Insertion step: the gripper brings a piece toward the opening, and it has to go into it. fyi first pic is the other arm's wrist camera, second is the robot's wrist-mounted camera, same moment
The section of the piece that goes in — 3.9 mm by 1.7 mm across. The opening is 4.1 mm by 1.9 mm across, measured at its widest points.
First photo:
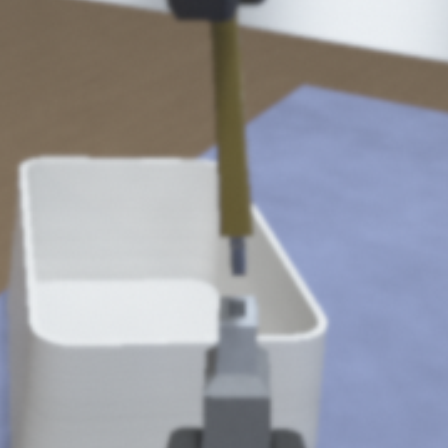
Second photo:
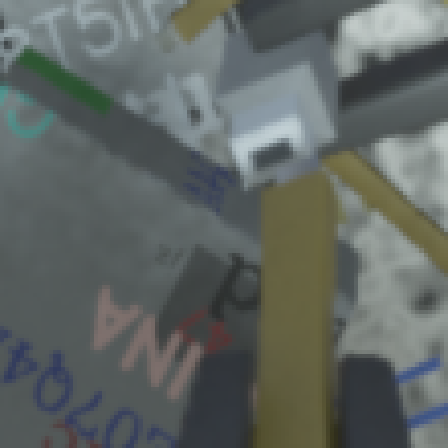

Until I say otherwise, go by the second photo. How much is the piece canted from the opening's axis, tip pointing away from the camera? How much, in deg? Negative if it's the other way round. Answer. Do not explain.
-4

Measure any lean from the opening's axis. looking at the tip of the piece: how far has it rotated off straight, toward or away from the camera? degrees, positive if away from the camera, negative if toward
-4°

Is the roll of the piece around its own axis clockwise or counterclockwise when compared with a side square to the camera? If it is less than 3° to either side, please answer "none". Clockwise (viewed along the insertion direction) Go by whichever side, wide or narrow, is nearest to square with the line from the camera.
Counterclockwise

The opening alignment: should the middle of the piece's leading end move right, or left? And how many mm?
Left, 3 mm

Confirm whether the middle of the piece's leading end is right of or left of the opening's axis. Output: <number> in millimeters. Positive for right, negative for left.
+3

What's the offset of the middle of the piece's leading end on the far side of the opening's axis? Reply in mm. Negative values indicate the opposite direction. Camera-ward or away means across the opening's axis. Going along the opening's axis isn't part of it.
-1

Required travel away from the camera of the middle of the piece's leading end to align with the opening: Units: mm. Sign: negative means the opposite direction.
+1

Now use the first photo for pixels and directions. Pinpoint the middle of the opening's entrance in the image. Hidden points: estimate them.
(237, 308)

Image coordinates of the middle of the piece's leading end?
(239, 269)

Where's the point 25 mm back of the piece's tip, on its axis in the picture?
(225, 41)

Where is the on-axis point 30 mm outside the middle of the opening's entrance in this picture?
(240, 41)

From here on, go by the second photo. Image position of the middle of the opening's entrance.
(271, 154)

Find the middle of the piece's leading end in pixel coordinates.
(299, 170)

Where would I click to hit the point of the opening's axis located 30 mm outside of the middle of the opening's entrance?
(251, 348)

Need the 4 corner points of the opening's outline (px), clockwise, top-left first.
(246, 151), (288, 135), (296, 156), (254, 172)

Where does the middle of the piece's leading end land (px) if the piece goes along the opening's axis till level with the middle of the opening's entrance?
(301, 140)

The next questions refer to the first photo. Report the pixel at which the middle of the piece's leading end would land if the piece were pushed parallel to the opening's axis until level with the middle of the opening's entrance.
(238, 321)
